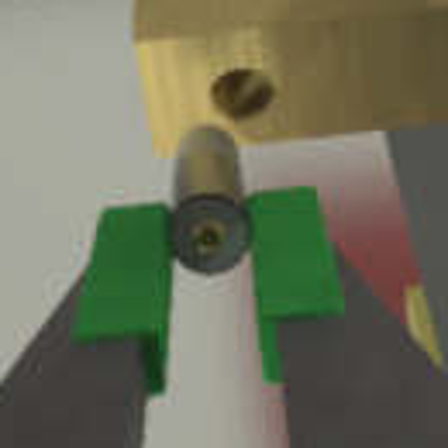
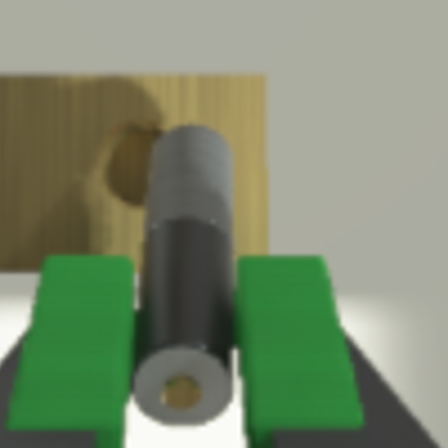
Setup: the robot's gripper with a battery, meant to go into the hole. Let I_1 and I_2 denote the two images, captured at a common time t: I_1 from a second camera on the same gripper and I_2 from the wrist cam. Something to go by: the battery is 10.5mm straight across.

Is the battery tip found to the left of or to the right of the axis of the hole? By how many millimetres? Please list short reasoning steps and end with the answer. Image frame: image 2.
Tip at [191, 159], hole at [140, 164]
Gap along the axis ≈ 13.3 mm
Pushed straight in, it lands at [192, 161]
Its miss has a component of 51.7 px to the right
Scale that way ≈ 7.33 px/mm
Offset = 51.7 / 7.33 = 7.1 mm
Final answer: Right, 7.1 mm
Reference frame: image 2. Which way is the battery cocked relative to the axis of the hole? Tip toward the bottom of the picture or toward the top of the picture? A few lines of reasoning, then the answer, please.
Tip at [191, 159]
30 mm back along its center line: [185, 301]
If it were straight, that would be at [190, 153]
The difference has a component of 149.5 px toward the bottom of the picture
At about 9.62 px/mm, that's 149.5 / 9.62 = 15.5 mm
Its rear end leans asin(15.5 / 30) = 31° that way, so its tip points toward the top of the picture
Final answer: Up
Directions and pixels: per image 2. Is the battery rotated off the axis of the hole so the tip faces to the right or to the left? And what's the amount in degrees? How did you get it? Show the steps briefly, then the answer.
Tip at [191, 159]
30 mm back along its center line: [185, 301]
If it were straight, that would be at [190, 153]
The difference has a component of 4.6 px to the left
At about 9.43 px/mm, that's 4.6 / 9.43 = 0.5 mm
Its rear end leans asin(0.5 / 30) = 1° that way, so its tip points to the right
Final answer: Right, 1°
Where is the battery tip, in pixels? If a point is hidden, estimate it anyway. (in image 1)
[207, 155]
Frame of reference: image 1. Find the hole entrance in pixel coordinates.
[242, 95]
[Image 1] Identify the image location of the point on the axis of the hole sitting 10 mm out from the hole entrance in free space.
[247, 134]
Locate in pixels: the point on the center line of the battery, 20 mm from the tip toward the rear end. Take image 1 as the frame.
[207, 185]
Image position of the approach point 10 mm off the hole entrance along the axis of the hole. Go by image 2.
[137, 163]
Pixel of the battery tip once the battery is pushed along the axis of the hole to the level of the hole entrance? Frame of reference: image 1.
[203, 102]
